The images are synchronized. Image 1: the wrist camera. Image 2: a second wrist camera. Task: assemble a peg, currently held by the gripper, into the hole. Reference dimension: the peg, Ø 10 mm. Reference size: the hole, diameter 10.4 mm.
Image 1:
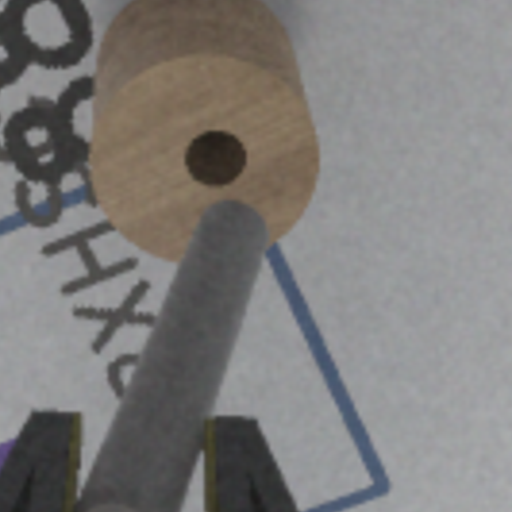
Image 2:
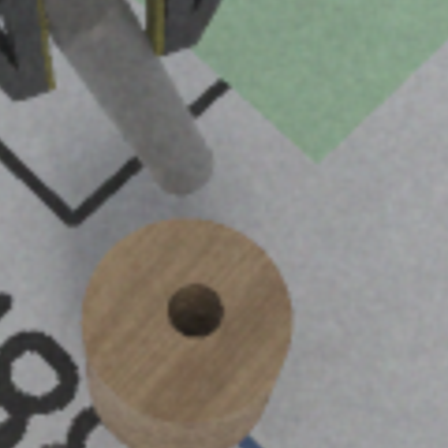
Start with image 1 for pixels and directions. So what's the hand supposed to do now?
Swing the peg's back end 13° right and 2° to the far side, pivoting on its tip. Shift the peg 1.5 mm left and 10.8 mm to the far side. Then push it straight in.
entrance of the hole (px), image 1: (215, 158)
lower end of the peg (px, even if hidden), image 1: (234, 230)
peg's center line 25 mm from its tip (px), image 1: (198, 323)
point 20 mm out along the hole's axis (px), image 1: (221, 214)
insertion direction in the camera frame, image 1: [0.00, -0.29, 0.96]
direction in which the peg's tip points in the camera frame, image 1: [0.23, -0.27, 0.93]
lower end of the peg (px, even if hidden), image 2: (183, 166)
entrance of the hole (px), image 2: (195, 310)
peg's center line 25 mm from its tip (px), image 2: (150, 115)
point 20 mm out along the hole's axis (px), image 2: (200, 278)
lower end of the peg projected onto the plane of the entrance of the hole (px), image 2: (174, 257)
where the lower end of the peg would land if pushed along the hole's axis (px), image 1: (217, 98)
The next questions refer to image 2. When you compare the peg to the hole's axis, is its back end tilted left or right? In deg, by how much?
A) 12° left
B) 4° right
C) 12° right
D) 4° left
A
